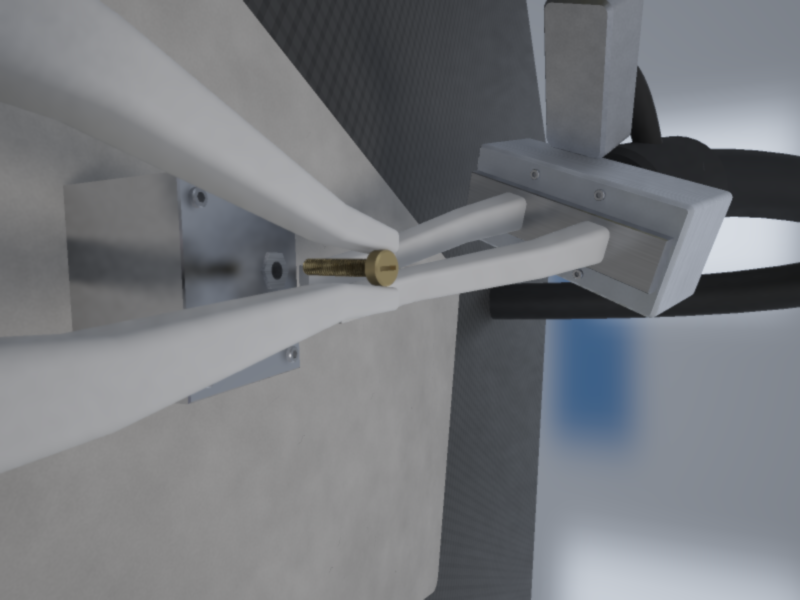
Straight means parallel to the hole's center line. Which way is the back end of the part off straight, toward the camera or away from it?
Toward the camera, by 16°.
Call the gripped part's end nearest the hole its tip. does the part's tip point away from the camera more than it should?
yes
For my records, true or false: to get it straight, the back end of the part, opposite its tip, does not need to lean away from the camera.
False
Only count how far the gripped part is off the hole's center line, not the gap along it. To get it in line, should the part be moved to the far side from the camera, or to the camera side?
To the far side from the camera, 0.8 mm.
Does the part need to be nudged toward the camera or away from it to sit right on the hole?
Away from it
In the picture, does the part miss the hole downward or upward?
It misses upward in the picture.
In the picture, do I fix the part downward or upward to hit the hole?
Fix it downward in the picture.
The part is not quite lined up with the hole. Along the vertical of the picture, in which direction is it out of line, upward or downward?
Upward
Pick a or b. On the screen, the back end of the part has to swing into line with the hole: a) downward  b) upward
b
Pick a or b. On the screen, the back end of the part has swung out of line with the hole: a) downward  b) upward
a
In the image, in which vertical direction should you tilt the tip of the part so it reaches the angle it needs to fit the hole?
Down
